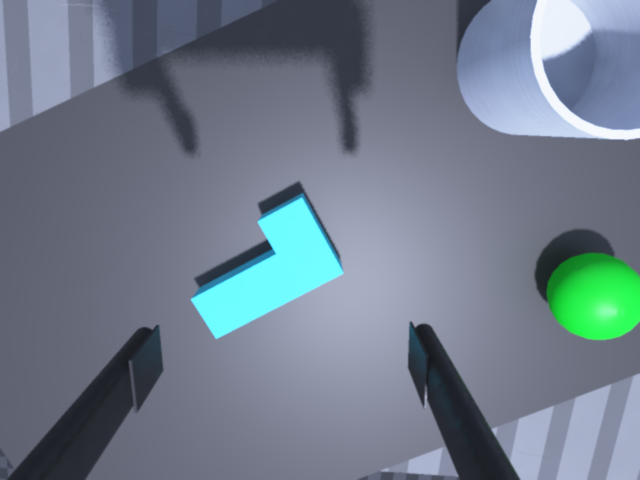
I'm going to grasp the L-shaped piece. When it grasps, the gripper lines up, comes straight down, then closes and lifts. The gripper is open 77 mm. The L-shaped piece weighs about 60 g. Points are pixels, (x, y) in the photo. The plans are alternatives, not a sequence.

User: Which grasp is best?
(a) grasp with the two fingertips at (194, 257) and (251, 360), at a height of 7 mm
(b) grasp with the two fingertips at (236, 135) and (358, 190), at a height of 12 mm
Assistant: (a)
